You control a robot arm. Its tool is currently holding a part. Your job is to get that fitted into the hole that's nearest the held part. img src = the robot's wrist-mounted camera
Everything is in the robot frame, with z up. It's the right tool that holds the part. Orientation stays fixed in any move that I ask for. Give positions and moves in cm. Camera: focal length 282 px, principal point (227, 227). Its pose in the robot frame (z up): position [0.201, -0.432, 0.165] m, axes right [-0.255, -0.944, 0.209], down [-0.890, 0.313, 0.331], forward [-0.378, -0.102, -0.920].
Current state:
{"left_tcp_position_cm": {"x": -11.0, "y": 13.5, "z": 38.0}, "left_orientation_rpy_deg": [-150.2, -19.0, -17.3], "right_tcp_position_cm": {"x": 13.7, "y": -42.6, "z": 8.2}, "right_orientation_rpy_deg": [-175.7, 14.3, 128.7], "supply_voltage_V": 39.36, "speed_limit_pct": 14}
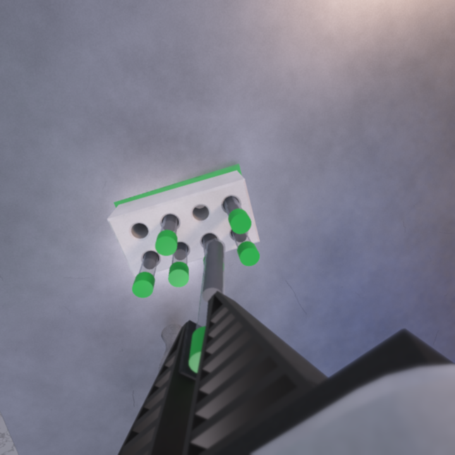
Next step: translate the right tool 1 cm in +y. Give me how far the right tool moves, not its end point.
{"x": 0.0, "y": 1.0, "z": 0.0}
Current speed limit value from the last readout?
14%
